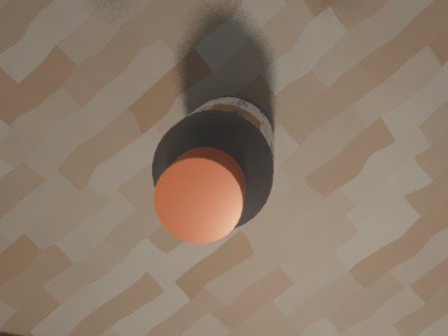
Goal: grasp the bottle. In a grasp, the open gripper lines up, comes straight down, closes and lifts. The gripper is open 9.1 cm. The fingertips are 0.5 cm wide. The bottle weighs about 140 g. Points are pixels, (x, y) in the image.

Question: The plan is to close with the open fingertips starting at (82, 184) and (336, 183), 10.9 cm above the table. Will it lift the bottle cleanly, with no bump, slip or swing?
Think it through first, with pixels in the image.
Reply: Way in: clear.
The fingers overlap it by 2.5 cm from their tips.
Width at the pads: 2.9 cm
Once gripped, the pads press on it about 30° from head-on.
Weight: about 140 g
Center of mass: (221, 157), 0.1 cm horizontally from the middle of where it's gripped
The pads can hold that.
Answer: Yes
